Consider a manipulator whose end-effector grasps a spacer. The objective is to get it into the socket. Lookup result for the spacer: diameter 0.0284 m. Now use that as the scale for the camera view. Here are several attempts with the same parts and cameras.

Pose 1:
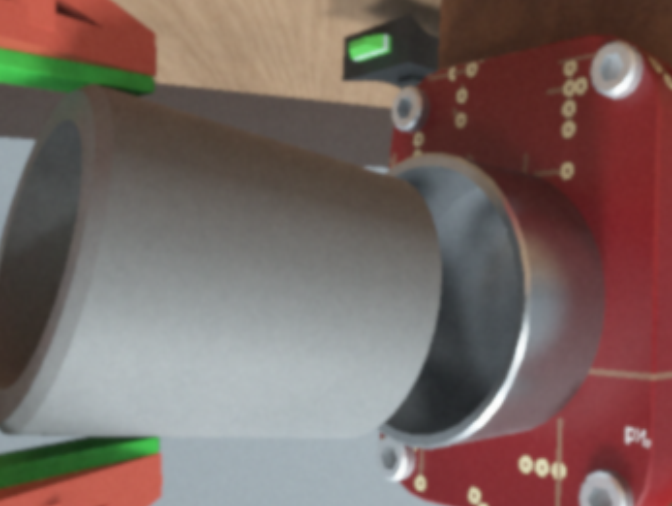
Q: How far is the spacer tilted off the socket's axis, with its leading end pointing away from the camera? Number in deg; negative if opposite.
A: -6

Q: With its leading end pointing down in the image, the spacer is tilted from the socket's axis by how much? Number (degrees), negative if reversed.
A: +7

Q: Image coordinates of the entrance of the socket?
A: (416, 298)

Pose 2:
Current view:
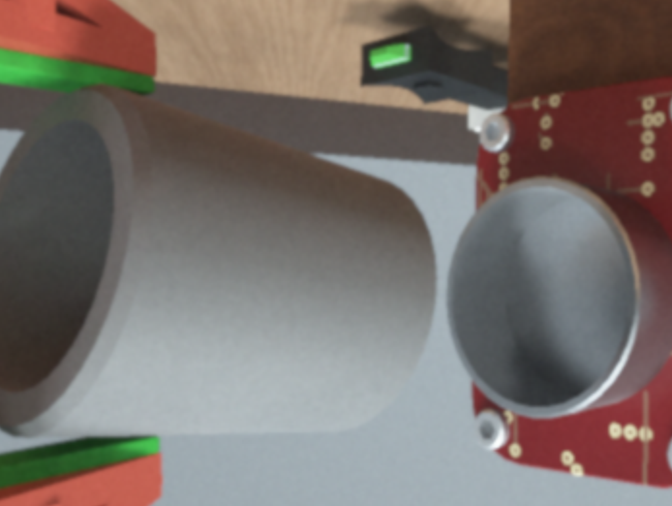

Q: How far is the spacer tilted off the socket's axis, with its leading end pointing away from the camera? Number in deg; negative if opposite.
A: 0

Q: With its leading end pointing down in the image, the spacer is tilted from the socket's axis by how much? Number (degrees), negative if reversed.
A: +8

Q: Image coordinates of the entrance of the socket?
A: (533, 296)

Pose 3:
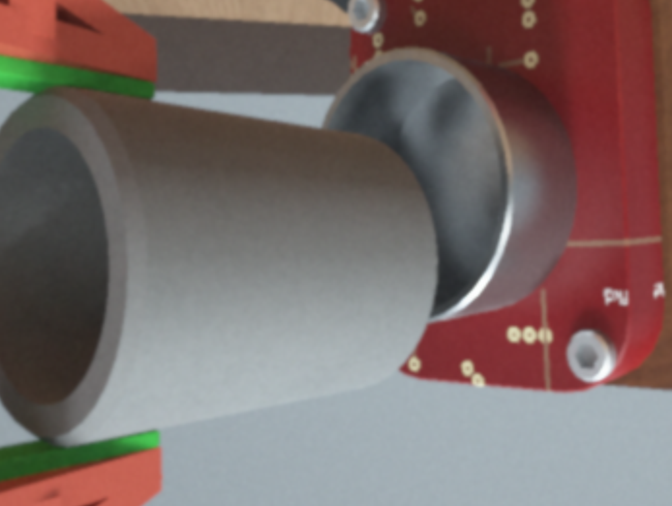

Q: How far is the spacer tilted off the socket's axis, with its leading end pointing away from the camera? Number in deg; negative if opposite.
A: -1

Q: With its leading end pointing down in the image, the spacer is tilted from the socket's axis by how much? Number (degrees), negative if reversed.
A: +3

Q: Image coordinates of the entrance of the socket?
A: (401, 187)

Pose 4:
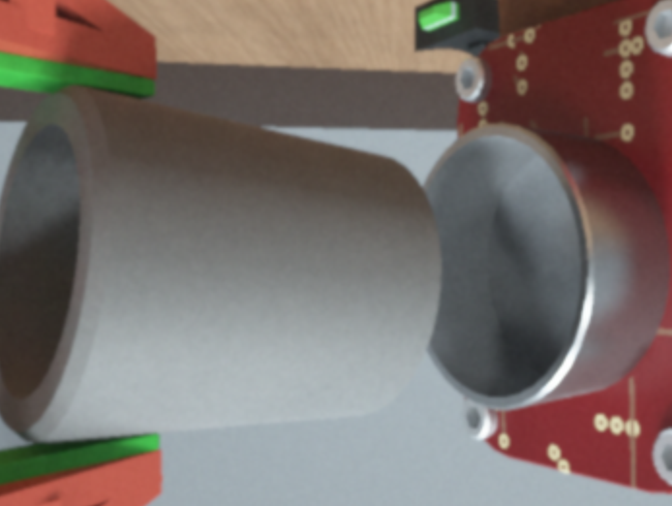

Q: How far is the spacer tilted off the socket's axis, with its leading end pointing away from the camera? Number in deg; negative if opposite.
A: +3

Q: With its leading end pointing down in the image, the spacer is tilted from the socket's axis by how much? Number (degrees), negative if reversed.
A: +6

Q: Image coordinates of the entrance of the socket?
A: (486, 266)

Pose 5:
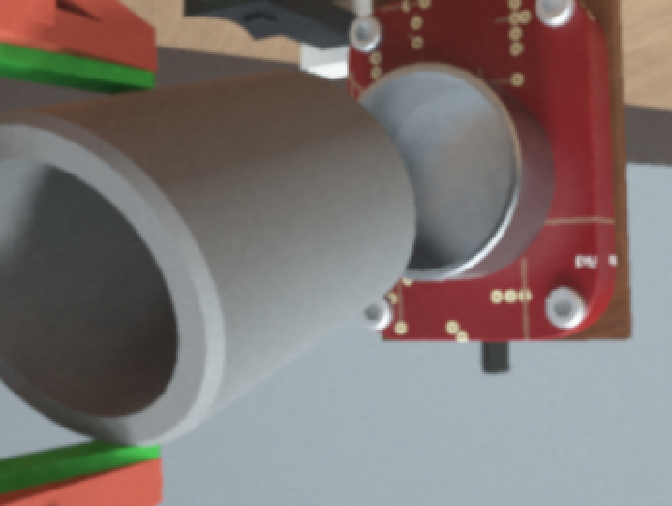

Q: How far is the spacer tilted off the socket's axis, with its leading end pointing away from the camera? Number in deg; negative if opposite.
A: +4

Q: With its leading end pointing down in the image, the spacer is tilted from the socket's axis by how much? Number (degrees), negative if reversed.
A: -19

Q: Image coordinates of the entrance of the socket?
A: (420, 171)

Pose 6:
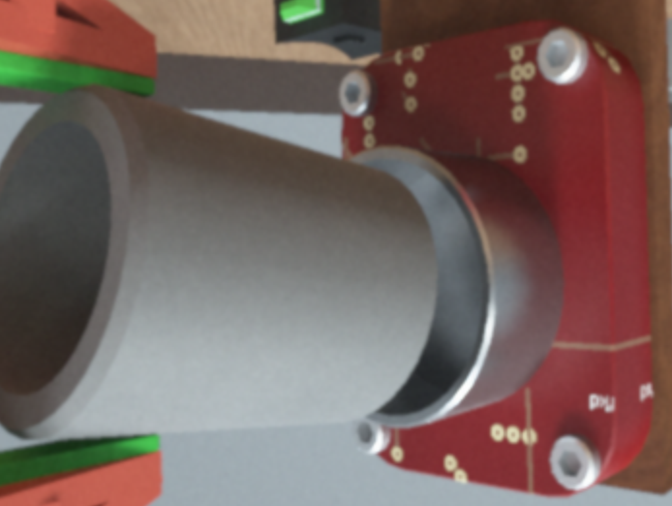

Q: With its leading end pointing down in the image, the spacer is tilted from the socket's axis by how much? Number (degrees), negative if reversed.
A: +10

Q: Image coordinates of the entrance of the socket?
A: (383, 287)

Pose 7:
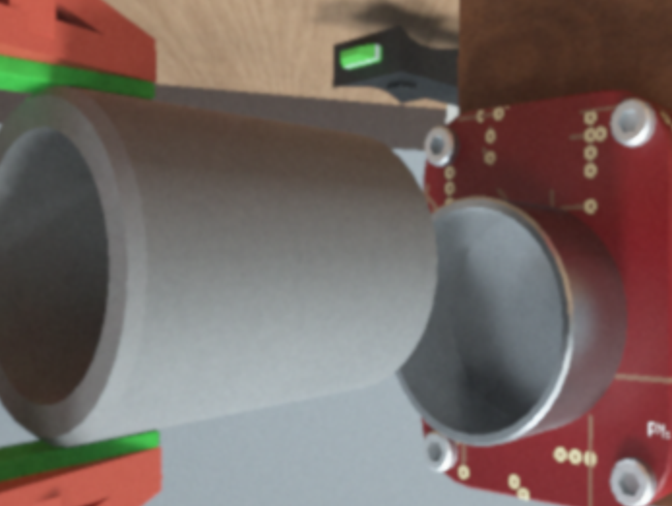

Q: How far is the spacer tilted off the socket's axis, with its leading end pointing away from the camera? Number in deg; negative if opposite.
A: +1

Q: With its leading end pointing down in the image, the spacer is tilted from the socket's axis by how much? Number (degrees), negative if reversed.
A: -2

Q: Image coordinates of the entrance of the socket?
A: (469, 320)

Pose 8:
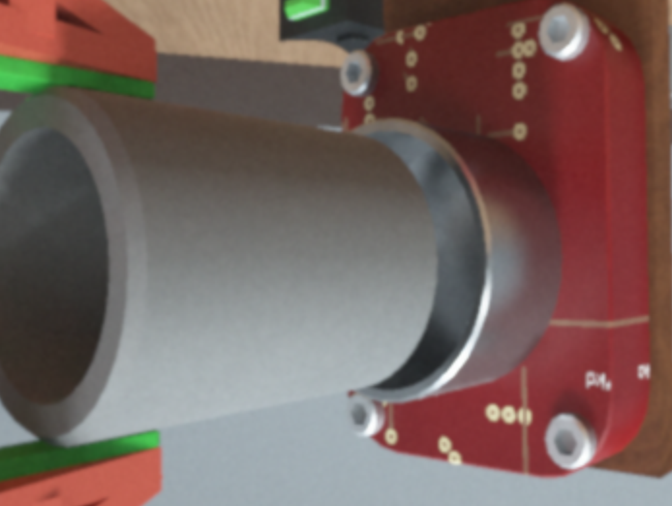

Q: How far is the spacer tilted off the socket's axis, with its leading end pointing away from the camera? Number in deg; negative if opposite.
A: 0

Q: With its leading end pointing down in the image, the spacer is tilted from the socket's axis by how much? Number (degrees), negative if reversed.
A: 0

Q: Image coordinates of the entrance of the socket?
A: (380, 260)
